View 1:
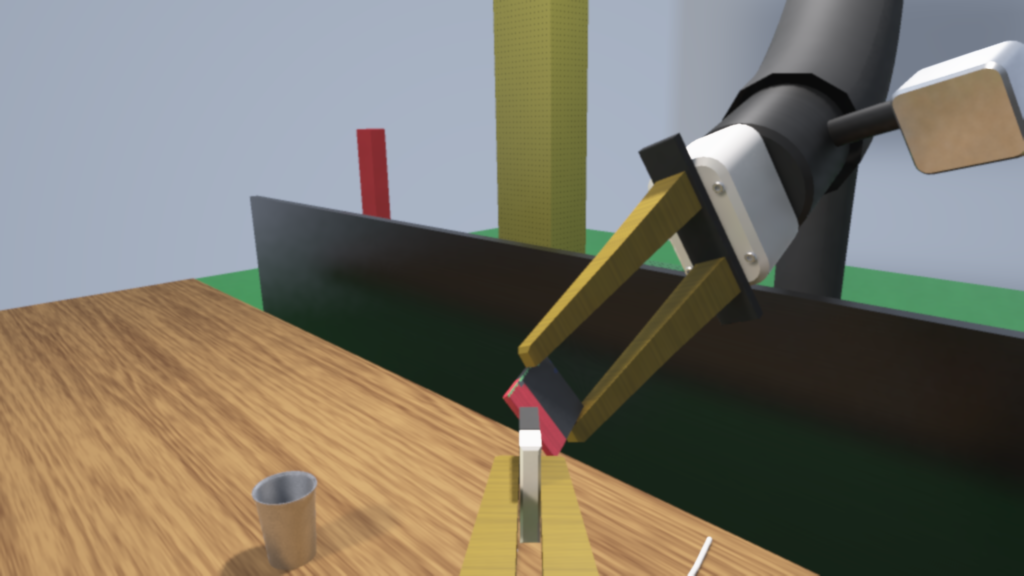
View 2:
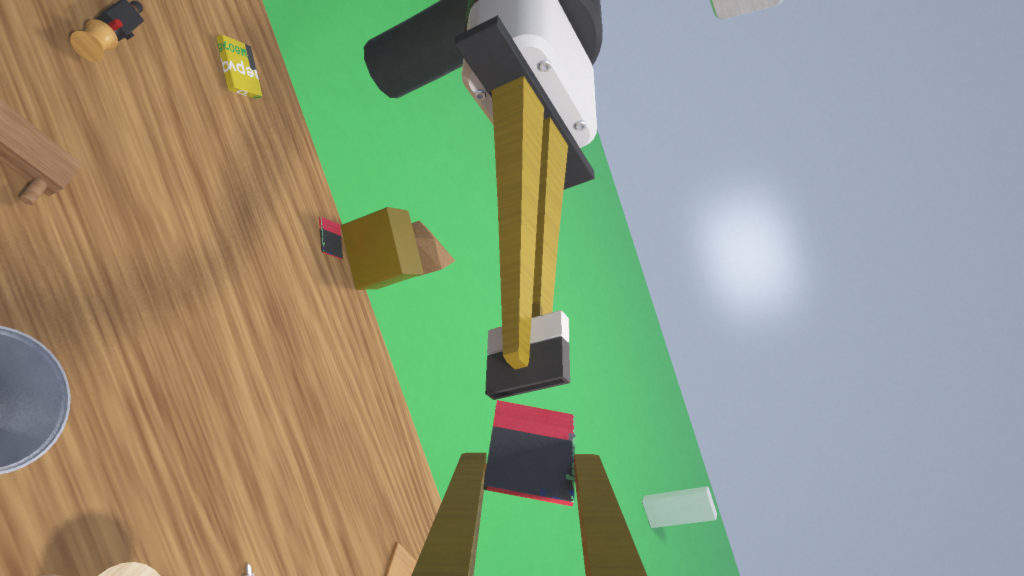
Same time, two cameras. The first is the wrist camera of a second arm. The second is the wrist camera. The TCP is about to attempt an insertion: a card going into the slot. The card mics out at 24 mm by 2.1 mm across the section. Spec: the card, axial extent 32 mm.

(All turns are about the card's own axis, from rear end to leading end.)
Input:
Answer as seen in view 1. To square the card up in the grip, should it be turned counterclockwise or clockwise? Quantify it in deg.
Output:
Clockwise, 10 degrees
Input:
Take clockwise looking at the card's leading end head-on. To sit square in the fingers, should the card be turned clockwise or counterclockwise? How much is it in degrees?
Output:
Clockwise, 10 degrees
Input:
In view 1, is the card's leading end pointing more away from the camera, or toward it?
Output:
Toward
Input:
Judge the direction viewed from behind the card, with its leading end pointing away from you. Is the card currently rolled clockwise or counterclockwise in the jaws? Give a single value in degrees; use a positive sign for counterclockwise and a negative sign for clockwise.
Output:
-10
